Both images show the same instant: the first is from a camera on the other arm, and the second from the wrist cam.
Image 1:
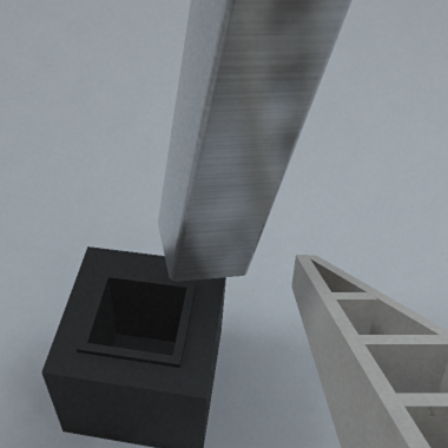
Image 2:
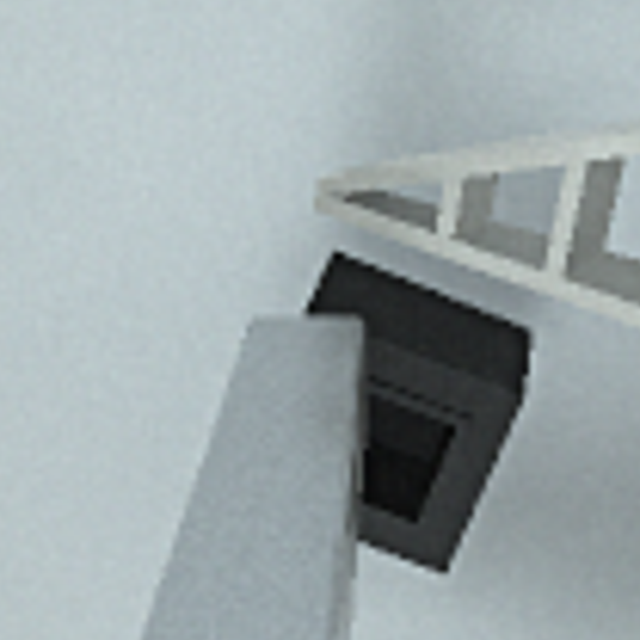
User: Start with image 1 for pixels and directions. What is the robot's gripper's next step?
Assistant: Tilt the grasped beam's tail end 7° left and 5° away from the camera, pivoting on its leading end. Twist it 21° clockwise, as seen from its tail end. Move the grasped beam 12.3 mm left and 10.9 mm towards the camera. Then slide it straight in.
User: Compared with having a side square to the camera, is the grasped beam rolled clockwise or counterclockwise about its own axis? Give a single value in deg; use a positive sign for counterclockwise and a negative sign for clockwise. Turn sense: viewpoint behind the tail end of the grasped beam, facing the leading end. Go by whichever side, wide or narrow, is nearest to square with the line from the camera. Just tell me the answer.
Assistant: 23
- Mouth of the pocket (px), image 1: [138, 314]
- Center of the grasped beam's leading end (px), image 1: [201, 246]
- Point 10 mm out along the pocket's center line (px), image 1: [135, 280]
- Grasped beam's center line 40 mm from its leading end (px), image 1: [247, 66]
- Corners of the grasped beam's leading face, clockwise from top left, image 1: [156, 219], [230, 214], [248, 275], [170, 282]
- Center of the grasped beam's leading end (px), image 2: [308, 376]
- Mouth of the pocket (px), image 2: [383, 455]
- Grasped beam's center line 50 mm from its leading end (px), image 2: [281, 516]
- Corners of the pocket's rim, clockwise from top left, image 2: [347, 383], [457, 427], [416, 523], [311, 483]
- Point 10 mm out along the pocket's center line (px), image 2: [373, 488]
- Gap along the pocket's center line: 6.6 mm
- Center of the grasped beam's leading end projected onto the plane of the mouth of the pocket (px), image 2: [316, 356]
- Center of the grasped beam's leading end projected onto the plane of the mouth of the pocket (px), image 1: [200, 269]
